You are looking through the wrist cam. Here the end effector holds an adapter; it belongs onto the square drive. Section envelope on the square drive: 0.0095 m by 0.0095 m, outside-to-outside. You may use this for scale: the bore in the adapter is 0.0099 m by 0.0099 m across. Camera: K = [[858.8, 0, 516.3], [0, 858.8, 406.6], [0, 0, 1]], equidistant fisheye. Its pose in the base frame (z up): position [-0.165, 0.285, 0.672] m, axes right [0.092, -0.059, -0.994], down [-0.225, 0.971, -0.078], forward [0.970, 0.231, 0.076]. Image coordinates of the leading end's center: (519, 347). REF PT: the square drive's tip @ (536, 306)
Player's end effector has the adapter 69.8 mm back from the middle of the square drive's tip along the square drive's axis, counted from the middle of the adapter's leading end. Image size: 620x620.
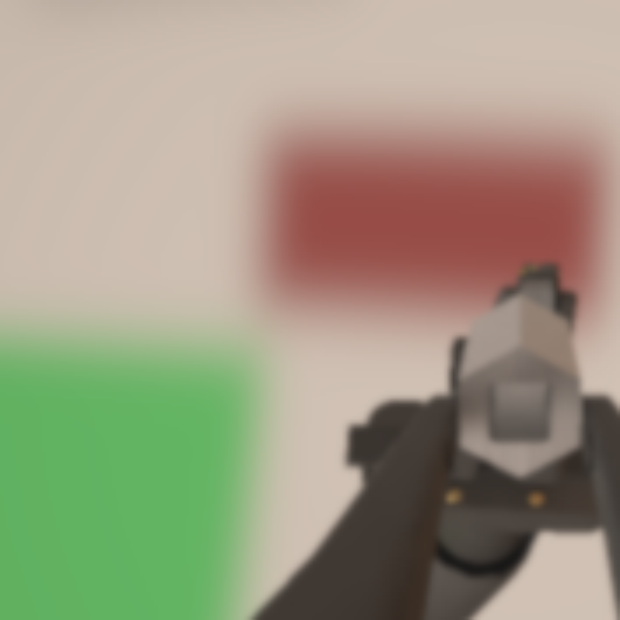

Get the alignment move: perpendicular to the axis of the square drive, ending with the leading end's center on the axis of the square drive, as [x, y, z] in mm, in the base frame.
[0.1, -0.6, -1.9]
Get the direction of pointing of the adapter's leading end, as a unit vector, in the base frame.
[0.99, -0.10, 0.09]
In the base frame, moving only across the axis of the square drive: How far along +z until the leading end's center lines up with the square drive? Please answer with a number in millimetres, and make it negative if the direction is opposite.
-1.9
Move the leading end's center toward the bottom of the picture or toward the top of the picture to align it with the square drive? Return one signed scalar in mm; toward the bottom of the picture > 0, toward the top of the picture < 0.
-0.5
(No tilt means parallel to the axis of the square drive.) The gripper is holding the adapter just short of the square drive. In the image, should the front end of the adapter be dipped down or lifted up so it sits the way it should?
down
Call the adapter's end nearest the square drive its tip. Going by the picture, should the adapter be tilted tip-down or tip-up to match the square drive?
tip-down
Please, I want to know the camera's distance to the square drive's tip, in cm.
24.2 cm
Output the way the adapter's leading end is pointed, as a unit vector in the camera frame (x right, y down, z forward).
[0.00, -0.33, 0.94]
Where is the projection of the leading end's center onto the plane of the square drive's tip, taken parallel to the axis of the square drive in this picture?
(529, 308)
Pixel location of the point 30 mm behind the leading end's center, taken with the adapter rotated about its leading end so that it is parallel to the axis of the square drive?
(512, 376)
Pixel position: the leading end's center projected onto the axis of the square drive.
(529, 345)
